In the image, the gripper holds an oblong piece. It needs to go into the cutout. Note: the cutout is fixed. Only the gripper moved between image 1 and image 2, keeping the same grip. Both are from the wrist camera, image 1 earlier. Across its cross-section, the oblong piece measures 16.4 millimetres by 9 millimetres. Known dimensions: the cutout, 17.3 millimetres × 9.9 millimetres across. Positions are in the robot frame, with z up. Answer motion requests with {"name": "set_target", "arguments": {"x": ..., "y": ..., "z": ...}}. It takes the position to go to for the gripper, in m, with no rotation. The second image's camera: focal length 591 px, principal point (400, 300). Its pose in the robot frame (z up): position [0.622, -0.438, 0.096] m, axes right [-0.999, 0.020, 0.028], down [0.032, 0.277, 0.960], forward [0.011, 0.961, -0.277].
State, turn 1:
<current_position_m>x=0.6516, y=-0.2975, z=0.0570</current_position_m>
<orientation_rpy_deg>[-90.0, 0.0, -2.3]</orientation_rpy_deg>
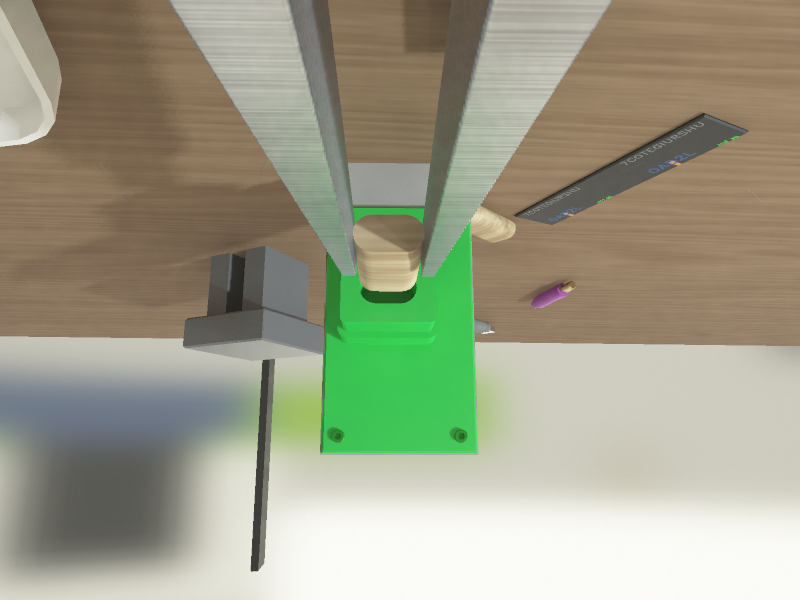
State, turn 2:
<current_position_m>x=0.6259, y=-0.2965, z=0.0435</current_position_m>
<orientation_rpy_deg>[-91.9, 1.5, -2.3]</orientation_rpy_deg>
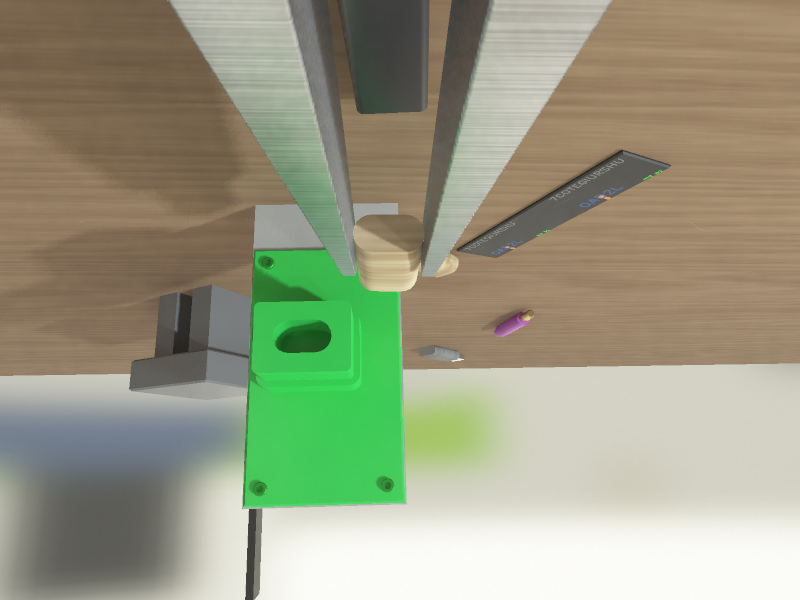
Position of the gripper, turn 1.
x=0.6516, y=-0.2975, z=0.0570
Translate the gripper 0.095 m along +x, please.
{"name": "set_target", "arguments": {"x": 0.7209, "y": -0.2965, "z": 0.0435}}
